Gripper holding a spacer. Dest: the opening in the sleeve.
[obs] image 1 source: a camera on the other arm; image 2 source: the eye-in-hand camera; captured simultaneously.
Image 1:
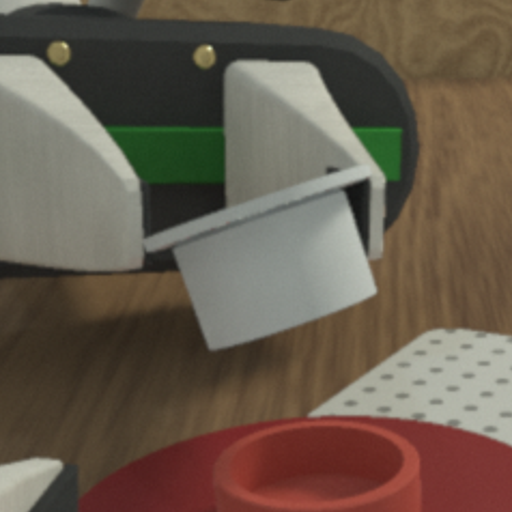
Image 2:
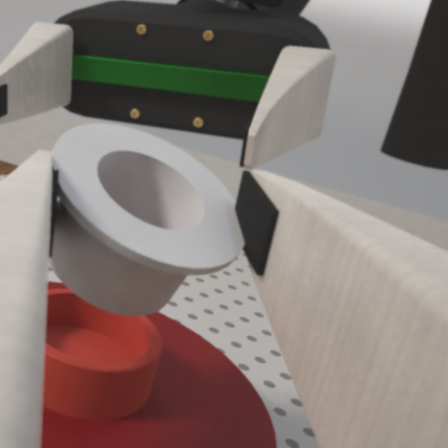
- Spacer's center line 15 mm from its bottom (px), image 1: (264,237)
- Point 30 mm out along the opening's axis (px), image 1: (305,301)
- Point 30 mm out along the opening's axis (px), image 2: (115,213)
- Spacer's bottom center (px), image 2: (109,258)
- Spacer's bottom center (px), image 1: (293,319)

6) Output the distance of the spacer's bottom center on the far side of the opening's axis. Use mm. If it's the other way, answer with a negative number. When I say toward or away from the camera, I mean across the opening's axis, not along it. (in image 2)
-11

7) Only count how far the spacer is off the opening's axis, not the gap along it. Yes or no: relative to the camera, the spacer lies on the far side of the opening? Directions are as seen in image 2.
No
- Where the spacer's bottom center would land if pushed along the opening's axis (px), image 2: (87,348)
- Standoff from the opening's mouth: 23 mm
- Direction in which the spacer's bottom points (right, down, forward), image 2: [-0.36, 0.74, 0.57]
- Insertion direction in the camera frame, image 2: [-0.20, 0.93, 0.30]

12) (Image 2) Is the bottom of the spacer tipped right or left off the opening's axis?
Left

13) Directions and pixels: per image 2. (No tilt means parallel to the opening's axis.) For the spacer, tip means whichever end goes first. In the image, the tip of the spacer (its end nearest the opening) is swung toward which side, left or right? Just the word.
left
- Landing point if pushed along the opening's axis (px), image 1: (301,438)

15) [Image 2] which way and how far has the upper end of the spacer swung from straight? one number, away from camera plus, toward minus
-17°

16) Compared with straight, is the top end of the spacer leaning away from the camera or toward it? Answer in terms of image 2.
Toward
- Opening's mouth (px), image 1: (316,461)
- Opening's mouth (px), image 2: (89,324)
